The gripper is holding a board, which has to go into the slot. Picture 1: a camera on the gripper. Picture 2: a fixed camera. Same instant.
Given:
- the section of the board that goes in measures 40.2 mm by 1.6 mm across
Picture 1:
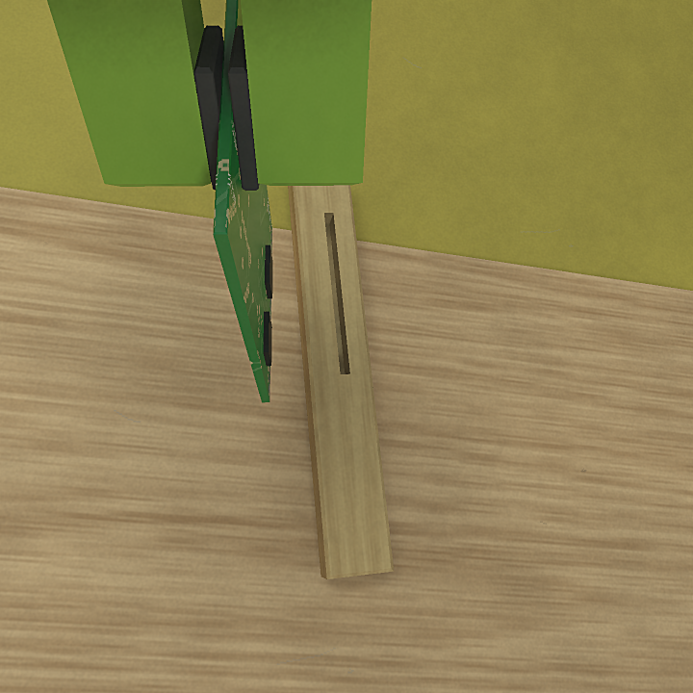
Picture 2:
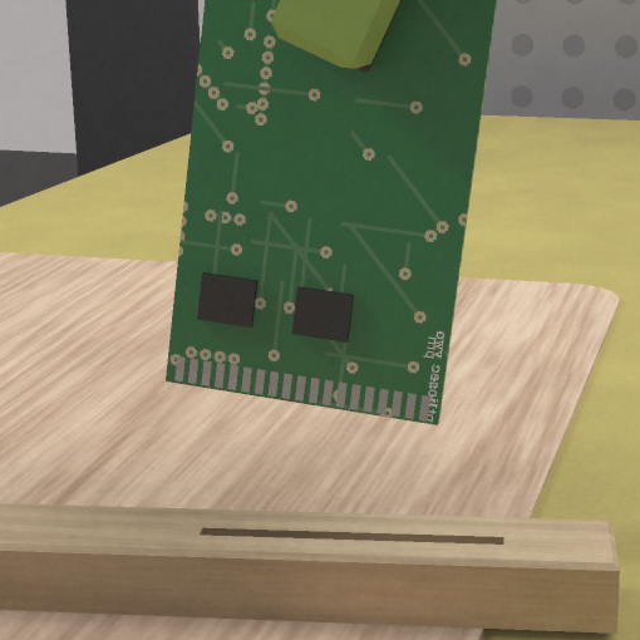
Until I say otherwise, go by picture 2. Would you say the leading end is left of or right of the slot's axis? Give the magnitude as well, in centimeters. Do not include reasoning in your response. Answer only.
left, 0.6 cm
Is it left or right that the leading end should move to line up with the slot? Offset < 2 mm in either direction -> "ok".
right
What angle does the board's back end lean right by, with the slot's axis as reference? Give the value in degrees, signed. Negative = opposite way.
8
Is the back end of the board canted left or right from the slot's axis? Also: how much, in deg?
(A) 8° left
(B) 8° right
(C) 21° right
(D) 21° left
B
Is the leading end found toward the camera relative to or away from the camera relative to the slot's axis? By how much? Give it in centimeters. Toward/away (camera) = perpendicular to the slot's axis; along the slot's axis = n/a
away, 1.9 cm
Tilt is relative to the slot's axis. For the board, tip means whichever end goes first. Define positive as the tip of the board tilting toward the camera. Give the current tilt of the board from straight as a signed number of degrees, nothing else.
7
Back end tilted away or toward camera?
away
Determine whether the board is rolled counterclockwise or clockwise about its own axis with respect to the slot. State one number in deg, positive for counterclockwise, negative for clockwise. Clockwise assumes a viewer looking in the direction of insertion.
-5
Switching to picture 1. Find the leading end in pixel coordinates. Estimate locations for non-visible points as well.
[267, 311]
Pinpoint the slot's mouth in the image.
[336, 290]
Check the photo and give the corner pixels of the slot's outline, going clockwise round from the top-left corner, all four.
[324, 212], [333, 212], [350, 374], [340, 374]
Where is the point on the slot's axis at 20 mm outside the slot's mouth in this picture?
[353, 256]
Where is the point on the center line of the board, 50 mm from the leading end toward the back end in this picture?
[238, 154]
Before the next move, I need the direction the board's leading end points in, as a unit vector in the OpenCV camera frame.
[-0.03, 0.38, 0.92]
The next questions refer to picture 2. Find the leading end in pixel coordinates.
[300, 402]
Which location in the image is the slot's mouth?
[350, 536]
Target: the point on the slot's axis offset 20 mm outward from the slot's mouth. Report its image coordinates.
[347, 395]
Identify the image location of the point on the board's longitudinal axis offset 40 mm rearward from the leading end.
[333, 123]
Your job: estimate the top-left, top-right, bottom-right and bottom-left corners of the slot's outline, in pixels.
[202, 527], [504, 537], [504, 544], [199, 535]
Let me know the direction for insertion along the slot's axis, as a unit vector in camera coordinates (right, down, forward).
[0.03, 0.96, 0.29]
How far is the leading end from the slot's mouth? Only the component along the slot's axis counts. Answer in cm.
1.2 cm
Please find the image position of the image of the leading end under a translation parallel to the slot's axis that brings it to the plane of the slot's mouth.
[302, 482]
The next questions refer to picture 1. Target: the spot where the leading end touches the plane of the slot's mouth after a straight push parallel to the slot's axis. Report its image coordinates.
[263, 329]
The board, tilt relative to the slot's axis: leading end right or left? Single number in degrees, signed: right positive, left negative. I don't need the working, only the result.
10
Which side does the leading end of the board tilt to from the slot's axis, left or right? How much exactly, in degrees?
right, 10°
